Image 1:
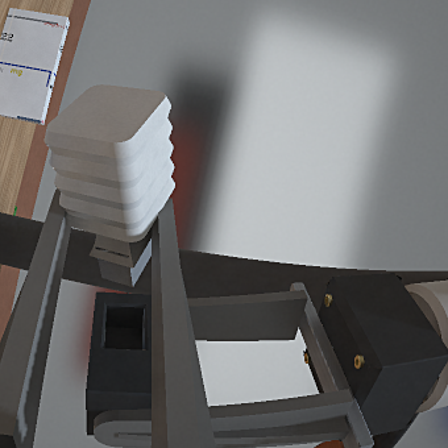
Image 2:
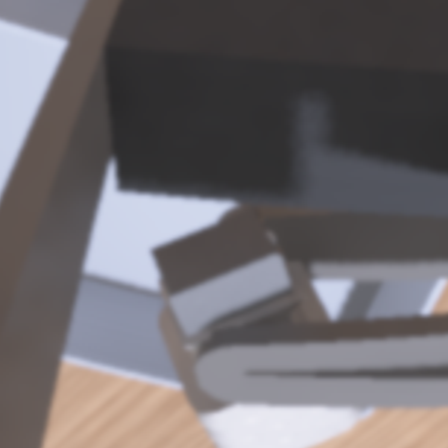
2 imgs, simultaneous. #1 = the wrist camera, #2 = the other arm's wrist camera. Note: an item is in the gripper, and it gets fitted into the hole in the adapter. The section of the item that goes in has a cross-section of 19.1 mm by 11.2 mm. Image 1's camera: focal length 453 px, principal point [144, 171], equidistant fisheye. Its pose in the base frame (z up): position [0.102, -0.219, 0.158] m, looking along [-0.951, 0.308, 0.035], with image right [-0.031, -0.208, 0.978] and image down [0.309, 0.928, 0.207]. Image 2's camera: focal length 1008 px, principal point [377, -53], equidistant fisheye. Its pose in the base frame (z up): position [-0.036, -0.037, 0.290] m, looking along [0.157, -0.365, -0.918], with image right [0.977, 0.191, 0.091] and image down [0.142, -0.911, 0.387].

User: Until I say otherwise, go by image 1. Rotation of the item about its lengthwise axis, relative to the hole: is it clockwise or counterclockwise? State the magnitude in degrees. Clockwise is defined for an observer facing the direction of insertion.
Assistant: Clockwise, 25°
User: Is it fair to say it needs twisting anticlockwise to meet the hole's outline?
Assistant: Yes
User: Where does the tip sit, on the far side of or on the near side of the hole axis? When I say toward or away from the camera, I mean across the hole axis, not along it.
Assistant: Far side
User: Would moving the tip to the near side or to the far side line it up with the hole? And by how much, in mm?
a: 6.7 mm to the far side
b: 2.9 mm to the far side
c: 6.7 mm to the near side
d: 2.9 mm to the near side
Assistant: c
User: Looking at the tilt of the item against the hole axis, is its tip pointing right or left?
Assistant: Right
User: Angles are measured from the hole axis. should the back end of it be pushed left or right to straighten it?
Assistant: right
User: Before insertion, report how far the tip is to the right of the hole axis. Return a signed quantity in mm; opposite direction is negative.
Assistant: 0.2
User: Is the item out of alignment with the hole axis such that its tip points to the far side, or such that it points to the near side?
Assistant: Far side
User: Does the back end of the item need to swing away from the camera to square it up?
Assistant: Yes
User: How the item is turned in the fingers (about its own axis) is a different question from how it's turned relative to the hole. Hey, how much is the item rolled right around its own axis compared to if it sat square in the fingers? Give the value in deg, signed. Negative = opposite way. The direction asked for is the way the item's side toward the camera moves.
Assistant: -23
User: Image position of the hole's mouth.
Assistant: [125, 325]
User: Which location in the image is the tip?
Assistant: [129, 263]
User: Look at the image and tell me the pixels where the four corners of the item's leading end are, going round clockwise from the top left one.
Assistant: [127, 241], [155, 248], [133, 287], [103, 278]
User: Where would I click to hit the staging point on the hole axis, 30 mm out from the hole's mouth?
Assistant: [129, 256]
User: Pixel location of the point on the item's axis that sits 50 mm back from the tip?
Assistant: [111, 136]
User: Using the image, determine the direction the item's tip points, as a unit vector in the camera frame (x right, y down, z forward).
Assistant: [0.08, 0.81, 0.59]
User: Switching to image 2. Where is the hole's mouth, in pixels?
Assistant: [256, 149]
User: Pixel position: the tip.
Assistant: [212, 251]
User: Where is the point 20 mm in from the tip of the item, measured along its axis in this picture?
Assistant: [239, 313]
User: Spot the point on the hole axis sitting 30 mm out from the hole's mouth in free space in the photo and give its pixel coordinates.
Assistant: [254, 282]
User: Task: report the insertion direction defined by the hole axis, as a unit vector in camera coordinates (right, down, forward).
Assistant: [0.09, -0.86, -0.50]
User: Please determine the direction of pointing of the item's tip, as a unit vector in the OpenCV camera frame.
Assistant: [-0.11, -0.77, -0.62]
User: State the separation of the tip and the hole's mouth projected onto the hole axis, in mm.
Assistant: 22.5 mm
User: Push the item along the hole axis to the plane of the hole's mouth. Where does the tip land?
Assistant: [210, 147]
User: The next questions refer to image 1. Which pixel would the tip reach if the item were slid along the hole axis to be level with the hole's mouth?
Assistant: [126, 312]
